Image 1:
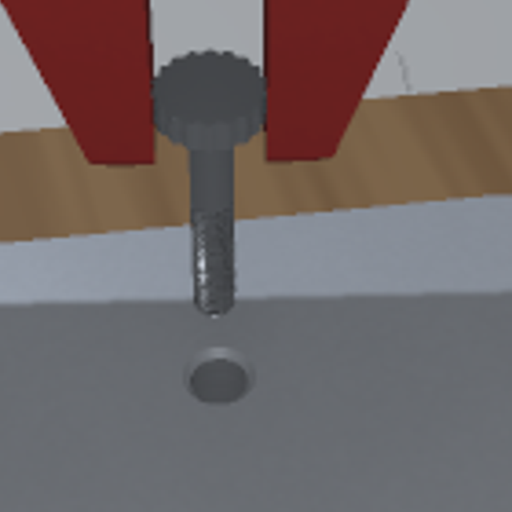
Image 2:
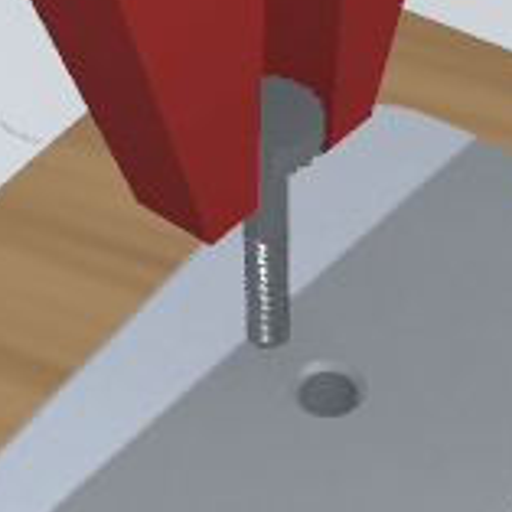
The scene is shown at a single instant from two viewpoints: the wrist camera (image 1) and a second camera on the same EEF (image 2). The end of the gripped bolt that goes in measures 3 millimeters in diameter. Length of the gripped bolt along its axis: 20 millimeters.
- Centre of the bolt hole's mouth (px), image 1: (219, 375)
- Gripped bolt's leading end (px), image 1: (214, 302)
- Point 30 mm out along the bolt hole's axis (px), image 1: (211, 29)
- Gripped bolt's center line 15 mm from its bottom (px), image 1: (210, 144)
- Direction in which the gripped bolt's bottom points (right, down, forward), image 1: [0.01, 0.66, 0.75]
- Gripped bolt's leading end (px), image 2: (268, 334)
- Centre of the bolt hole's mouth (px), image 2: (328, 388)
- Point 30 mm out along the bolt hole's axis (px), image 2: (336, 31)
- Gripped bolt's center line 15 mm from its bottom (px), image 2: (265, 171)
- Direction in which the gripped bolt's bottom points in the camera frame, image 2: [0.01, 0.66, 0.75]
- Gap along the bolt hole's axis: 2.0 mm
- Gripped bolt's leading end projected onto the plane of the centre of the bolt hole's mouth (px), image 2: (268, 353)
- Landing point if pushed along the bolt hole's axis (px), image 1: (215, 320)
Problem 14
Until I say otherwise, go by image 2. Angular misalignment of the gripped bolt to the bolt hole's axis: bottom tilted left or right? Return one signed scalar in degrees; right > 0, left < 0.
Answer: 0
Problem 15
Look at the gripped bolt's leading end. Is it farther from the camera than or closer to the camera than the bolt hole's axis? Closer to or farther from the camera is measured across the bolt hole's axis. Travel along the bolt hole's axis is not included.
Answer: Farther
